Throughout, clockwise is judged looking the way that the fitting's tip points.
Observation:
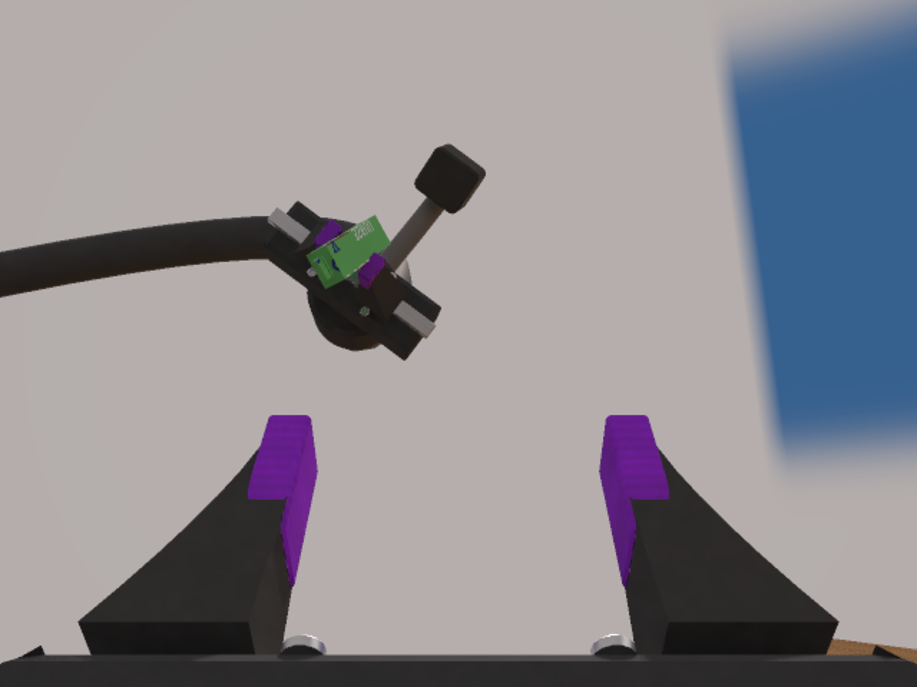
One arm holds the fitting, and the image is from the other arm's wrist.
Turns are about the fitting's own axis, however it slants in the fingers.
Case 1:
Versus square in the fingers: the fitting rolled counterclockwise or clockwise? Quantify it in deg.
Counterclockwise, 27°
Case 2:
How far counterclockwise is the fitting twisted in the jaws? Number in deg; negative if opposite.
+27
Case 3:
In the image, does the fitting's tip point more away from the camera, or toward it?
Toward
